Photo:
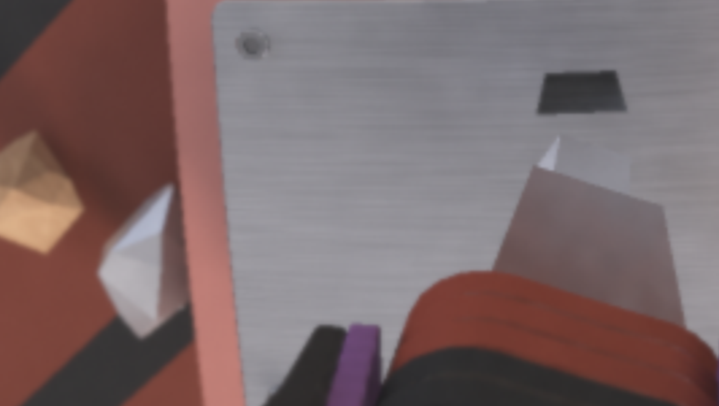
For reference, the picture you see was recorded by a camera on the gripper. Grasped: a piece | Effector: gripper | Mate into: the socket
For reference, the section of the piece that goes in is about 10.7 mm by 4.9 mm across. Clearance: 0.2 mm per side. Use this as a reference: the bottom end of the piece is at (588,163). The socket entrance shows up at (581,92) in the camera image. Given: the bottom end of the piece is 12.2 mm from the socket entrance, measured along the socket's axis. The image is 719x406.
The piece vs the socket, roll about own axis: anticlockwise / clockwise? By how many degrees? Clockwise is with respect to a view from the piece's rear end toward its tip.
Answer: 21 deg clockwise
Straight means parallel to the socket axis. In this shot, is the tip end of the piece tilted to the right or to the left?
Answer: It's tilted to the right.
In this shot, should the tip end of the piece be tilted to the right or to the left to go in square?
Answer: It should be tilted to the left.
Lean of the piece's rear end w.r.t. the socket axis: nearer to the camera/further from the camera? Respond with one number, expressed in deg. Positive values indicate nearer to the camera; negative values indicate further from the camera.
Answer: -7
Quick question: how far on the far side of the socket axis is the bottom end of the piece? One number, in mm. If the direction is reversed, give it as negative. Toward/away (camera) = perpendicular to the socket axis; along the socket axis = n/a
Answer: 5.1
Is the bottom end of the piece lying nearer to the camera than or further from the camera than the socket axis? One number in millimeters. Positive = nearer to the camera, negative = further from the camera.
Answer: -5.1
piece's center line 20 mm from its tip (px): (577,248)
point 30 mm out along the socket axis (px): (581,168)
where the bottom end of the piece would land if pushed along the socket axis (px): (587,132)
